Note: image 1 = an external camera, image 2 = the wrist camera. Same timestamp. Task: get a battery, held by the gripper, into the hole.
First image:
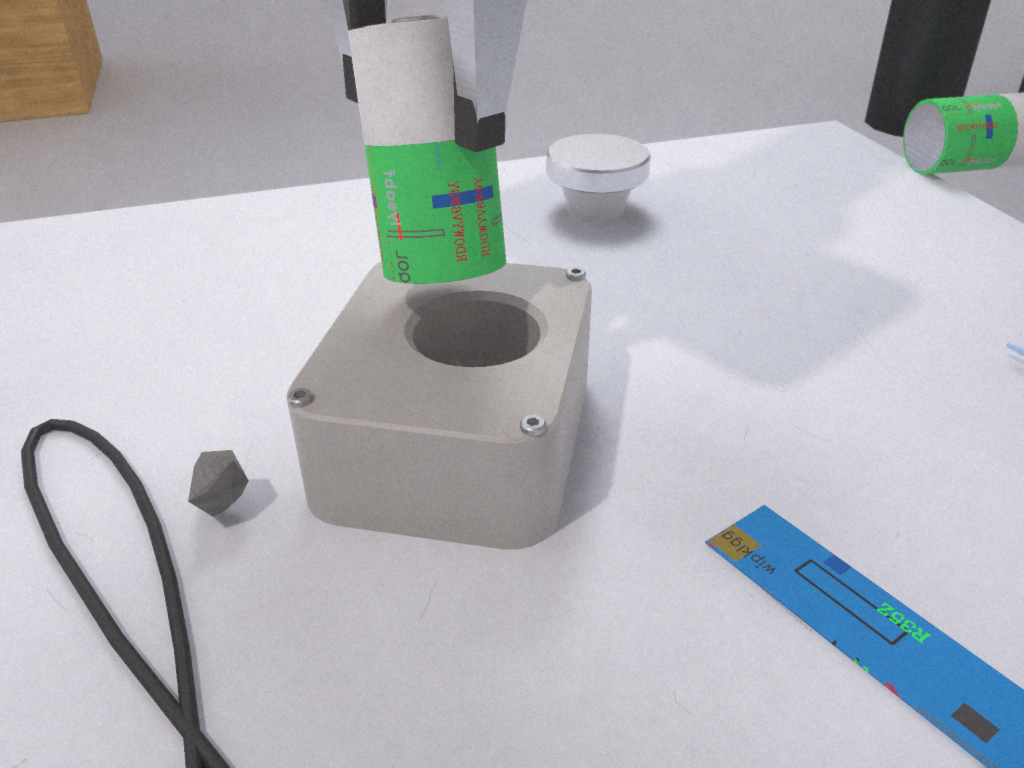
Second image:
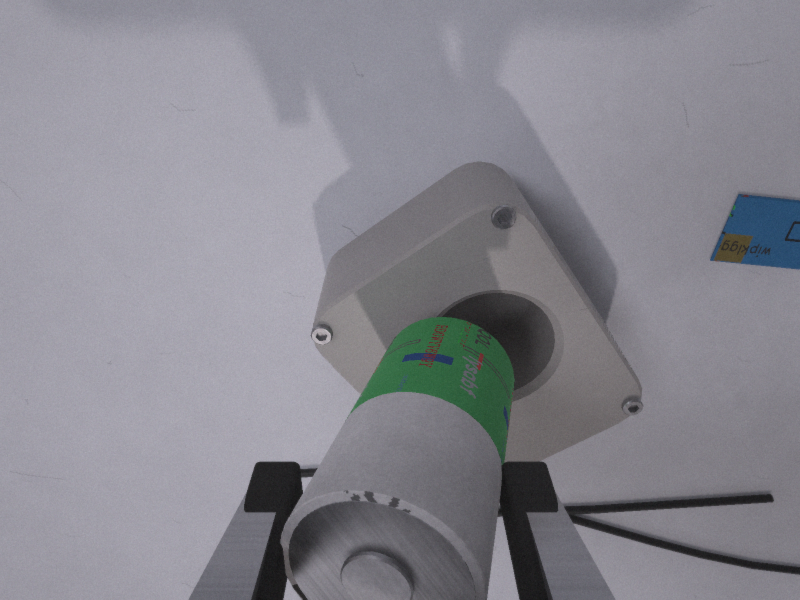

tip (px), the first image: (445, 269)
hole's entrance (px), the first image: (476, 326)
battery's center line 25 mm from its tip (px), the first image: (433, 173)
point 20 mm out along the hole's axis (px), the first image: (474, 259)
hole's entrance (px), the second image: (492, 351)
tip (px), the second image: (447, 376)
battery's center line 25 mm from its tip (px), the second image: (426, 436)
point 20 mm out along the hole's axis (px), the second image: (505, 400)
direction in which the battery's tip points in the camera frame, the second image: [0.26, -0.38, 0.89]
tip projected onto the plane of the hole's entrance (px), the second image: (444, 348)
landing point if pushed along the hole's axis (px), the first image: (447, 306)
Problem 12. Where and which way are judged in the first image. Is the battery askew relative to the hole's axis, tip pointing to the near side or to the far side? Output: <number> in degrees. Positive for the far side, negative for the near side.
-16
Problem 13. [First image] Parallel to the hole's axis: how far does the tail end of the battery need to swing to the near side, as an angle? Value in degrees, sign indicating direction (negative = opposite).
+16
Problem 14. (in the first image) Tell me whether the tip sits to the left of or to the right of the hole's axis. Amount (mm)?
8 mm left
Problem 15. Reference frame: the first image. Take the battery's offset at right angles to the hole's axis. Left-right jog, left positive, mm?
-8 mm
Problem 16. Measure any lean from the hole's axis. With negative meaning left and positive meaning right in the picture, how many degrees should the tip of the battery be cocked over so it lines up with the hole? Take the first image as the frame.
-4°
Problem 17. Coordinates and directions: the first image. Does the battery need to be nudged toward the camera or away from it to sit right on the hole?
Toward it
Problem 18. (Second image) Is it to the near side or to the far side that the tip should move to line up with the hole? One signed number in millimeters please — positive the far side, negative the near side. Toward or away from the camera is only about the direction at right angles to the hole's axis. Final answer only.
+4
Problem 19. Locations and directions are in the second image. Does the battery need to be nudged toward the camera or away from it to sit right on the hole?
Away from it
